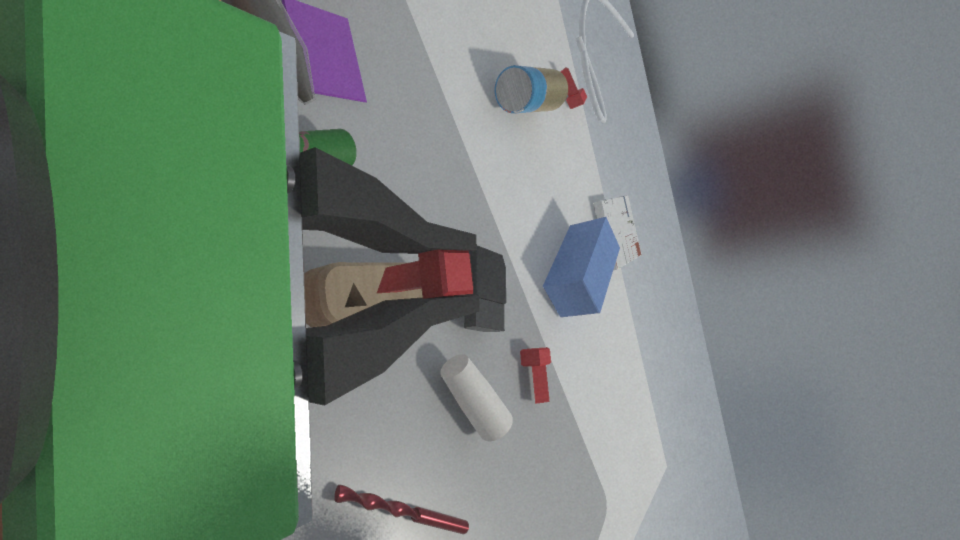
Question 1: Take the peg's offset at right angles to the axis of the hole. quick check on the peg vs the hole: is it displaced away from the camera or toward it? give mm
toward the camera, 4 mm
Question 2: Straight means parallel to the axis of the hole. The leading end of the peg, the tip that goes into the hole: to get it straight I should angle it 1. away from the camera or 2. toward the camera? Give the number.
2
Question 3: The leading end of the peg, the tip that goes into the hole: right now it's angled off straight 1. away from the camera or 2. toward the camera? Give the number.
1
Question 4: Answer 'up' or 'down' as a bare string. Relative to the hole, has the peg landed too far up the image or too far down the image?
up
